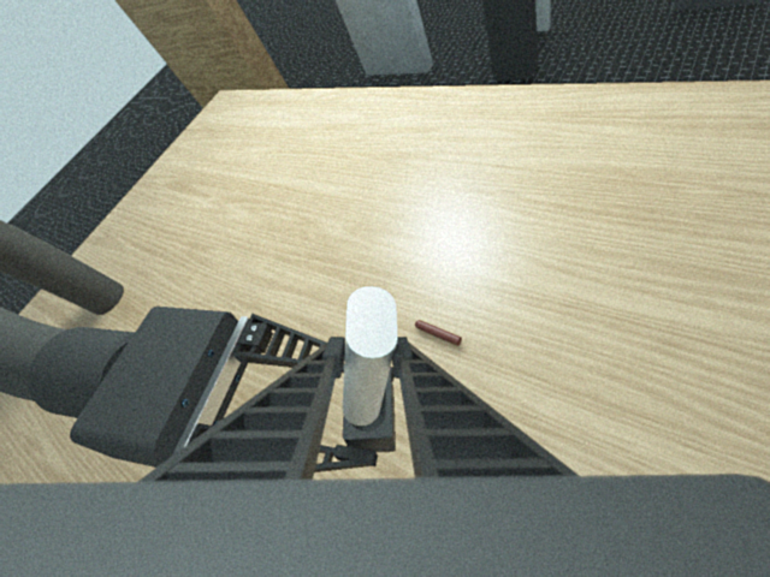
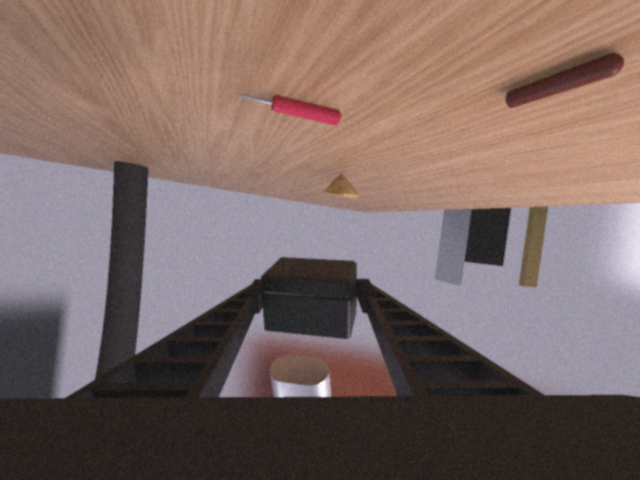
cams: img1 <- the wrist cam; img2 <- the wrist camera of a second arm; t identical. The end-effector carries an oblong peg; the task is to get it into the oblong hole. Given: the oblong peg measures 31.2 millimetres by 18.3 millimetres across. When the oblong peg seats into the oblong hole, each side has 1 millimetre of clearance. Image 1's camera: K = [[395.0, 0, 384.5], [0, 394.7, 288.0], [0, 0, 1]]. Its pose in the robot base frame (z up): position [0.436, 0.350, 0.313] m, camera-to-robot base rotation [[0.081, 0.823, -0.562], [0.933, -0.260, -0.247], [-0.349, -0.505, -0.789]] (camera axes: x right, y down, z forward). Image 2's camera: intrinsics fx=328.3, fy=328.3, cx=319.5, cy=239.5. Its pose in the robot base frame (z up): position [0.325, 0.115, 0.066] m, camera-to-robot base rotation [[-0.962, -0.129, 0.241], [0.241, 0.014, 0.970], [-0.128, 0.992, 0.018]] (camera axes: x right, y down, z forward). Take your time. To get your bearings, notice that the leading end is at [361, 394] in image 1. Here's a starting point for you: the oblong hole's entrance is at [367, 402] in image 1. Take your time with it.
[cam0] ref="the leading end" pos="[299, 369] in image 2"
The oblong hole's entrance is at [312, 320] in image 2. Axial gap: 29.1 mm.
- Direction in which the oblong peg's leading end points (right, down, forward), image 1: [-0.11, 0.63, 0.77]
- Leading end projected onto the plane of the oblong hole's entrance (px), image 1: [368, 416]

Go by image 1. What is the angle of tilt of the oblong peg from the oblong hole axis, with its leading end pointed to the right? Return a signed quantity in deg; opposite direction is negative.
-11

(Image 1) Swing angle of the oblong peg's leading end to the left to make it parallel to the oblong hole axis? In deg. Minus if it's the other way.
-11

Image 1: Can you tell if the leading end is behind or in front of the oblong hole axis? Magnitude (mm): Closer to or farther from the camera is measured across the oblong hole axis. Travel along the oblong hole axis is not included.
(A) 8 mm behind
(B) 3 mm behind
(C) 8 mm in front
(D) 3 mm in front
C
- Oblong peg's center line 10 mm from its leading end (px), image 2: [300, 383]
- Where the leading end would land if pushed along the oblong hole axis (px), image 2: [296, 318]
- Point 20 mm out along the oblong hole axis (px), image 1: [363, 387]

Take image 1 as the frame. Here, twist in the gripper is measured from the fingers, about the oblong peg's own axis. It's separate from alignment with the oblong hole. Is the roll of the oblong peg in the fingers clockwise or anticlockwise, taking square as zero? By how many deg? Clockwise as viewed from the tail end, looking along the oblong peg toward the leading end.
0°
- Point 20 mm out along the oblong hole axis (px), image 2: [313, 356]
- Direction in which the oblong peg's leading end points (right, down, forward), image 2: [-0.06, -0.90, -0.44]
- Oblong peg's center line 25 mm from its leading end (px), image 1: [364, 371]
